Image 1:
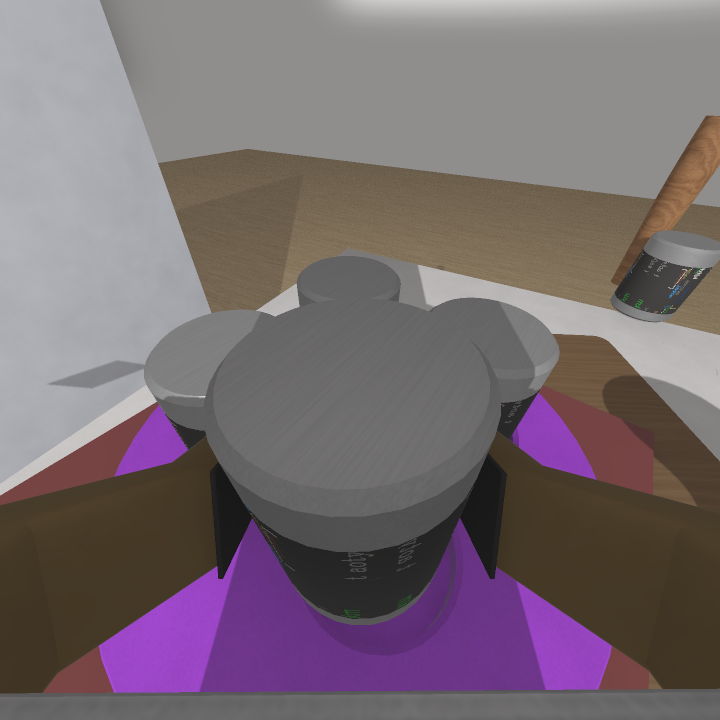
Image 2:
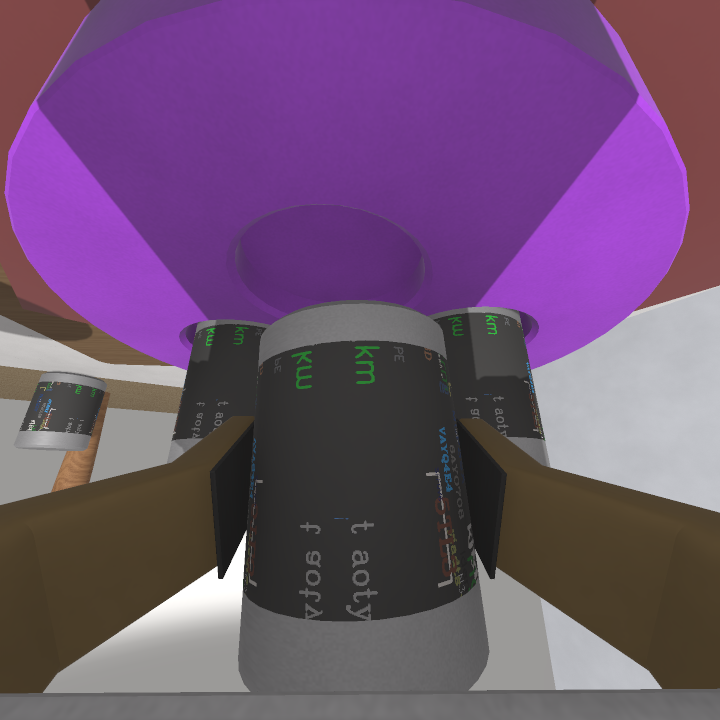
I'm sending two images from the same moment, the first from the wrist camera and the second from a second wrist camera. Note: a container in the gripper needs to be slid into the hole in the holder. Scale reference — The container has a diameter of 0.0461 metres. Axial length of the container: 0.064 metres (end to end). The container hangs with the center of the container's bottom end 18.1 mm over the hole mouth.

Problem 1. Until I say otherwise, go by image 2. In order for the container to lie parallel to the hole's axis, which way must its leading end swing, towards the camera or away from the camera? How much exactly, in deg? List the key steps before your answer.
If it were straight, the container would be seen about 66° from end-on
It's seen about 67° from end-on
Its rear end leans 67 - 66 = 1° away from the camera, so its leading end points towards the camera
Answer: 1° away
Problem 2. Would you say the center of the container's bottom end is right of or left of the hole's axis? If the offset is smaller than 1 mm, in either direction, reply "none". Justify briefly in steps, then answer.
Leading end at (352, 341), hole at (332, 285)
Gap along the axis ≈ 18.1 mm
Pushed straight in, it lands at (353, 282)
Its miss has a component of 21.3 px right
Scale that way ≈ 3.49 px/mm
Offset = 21.3 / 3.49 = 6.1 mm
Answer: Right
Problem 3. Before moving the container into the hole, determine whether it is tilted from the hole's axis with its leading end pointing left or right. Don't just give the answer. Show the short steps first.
Leading end at (352, 341)
50 mm back along its center line: (361, 561)
If it were straight, that would be at (348, 563)
The difference has a component of 12.8 px right
At about 4.82 px/mm, that's 12.8 / 4.82 = 2.7 mm
Its rear end leans asin(2.7 / 50) = 3° that way, so its leading end points left
Answer: Left
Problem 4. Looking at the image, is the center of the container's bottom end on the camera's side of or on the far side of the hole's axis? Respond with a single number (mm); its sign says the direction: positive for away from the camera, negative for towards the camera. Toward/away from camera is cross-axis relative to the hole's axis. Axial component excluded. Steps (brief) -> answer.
Image 2: leading end at (352, 341), hole at (332, 285)
Image 1: leading end at (361, 524), hole at (378, 539)
Let g be the gap along the axis, d the offset away from image 2's camera, and s the offset to the right in image 2
s ≈ 6.1 mm
In image 2 it looks 13.7 mm out along the axis: 0.83 g + 0.56 d - 0.02 s = 13.7
In image 1 it looks 2.6 mm out along the axis: 0.31 g + 0.93 d - 0.19 s = 2.6
Solving: g = 18.0 mm, d = -1.9 mm
Answer: -1.9
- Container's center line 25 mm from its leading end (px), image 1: (358, 482)
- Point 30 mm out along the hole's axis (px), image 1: (384, 501)
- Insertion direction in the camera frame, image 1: [-0.02, 0.75, 0.67]
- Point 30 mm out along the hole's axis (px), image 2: (327, 386)
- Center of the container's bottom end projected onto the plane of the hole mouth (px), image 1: (359, 545)
